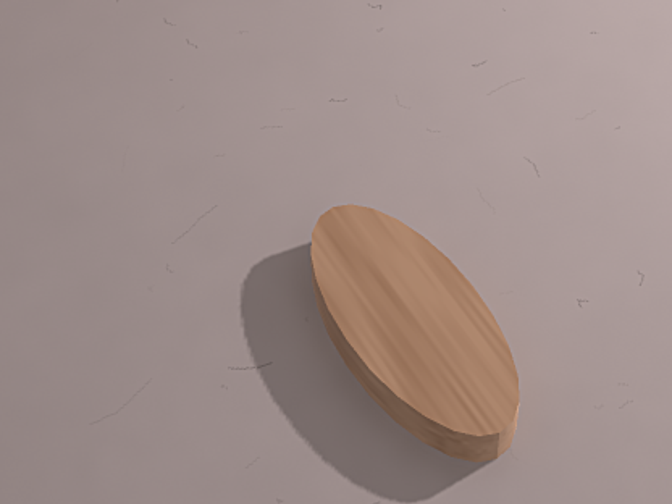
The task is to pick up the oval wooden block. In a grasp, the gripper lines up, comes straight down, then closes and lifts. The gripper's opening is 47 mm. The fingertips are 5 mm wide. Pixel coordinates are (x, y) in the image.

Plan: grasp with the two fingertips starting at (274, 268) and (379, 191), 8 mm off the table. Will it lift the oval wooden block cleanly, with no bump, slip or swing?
No
